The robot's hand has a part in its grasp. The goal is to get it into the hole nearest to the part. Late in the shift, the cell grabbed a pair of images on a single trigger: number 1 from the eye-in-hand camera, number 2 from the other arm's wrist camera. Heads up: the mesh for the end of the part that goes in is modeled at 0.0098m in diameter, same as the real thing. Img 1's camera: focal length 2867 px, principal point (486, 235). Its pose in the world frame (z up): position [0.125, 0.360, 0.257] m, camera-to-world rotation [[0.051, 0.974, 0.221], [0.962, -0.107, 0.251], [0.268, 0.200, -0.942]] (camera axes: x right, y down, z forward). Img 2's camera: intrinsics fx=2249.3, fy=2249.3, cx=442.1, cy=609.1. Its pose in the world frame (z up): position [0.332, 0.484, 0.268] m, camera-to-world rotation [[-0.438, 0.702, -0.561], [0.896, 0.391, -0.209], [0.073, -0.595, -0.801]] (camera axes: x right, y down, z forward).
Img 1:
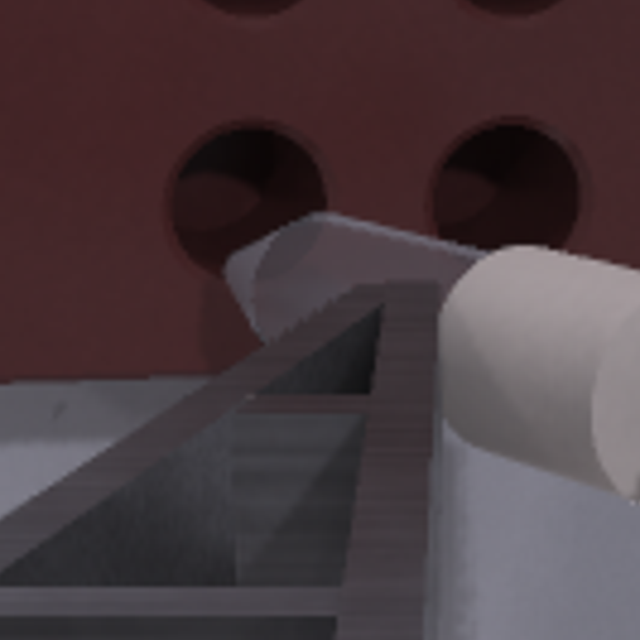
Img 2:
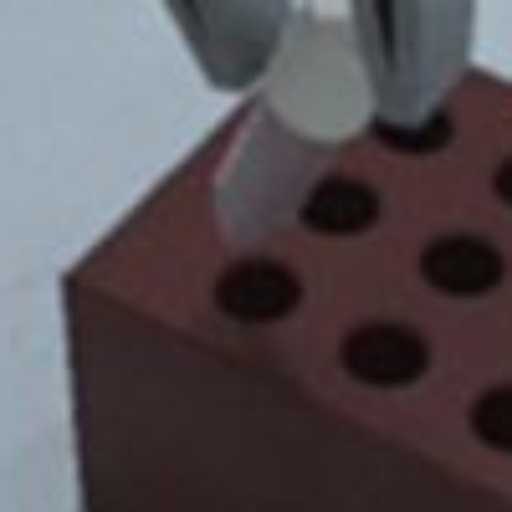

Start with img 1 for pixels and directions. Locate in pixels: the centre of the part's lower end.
(240, 270)

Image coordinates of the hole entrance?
(251, 207)

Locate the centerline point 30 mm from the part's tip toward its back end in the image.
(535, 355)

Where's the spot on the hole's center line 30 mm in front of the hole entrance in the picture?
(353, 310)

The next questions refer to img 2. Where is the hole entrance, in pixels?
(257, 287)

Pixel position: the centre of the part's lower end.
(230, 238)

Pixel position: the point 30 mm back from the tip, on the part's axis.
(323, 83)

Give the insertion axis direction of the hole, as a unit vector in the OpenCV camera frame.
[-0.07, 0.59, 0.80]

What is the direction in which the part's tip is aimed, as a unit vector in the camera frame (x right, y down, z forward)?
[-0.40, 0.41, 0.82]

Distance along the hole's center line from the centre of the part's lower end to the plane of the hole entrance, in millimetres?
8.5 mm

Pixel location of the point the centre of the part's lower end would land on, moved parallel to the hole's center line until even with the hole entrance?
(230, 290)

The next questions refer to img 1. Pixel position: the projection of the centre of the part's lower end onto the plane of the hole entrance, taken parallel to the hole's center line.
(216, 243)

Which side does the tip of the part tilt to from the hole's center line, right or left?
left

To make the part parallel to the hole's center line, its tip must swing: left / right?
right

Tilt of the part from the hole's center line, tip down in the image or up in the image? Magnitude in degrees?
down, 1 deg
